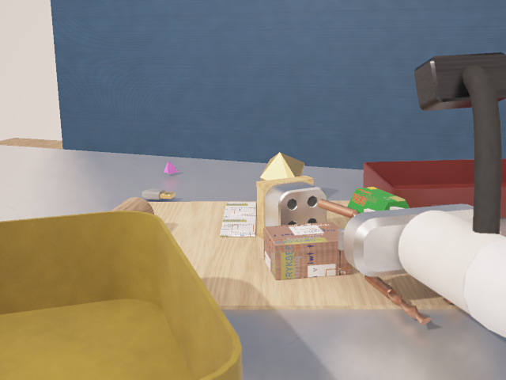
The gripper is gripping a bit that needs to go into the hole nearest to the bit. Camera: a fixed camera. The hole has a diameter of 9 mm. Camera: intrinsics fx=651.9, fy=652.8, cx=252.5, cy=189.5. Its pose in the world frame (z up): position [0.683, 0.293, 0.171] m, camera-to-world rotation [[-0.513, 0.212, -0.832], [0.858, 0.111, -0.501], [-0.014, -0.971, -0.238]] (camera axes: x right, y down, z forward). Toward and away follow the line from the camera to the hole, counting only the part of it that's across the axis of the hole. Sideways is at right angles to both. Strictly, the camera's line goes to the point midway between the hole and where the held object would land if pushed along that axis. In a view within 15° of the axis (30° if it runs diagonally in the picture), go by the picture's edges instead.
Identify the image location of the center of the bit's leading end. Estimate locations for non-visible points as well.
x=320, y=203
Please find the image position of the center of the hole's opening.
x=312, y=201
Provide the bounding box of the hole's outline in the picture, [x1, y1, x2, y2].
[307, 196, 317, 206]
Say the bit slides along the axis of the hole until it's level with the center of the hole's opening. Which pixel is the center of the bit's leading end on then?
x=308, y=197
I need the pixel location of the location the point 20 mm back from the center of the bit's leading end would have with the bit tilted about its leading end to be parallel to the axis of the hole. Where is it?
x=333, y=209
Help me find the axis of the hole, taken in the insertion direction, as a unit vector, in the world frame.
[-0.56, -0.83, 0.00]
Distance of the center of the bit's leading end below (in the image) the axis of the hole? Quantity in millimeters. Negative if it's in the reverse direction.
-1.5
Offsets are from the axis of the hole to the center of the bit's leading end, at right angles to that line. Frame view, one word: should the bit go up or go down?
down
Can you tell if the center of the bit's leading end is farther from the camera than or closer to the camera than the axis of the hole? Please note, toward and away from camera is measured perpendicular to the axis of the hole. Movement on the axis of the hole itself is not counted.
closer
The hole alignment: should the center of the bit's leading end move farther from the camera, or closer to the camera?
farther
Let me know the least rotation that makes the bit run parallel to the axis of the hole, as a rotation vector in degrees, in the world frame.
[4, -3, -19]
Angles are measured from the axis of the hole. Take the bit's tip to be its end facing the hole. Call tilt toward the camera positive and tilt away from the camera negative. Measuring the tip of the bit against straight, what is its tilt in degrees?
+19.5°
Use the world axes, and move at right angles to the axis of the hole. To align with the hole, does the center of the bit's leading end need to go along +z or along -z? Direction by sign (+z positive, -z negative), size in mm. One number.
-3.5
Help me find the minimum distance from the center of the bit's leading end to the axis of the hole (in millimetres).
5.0
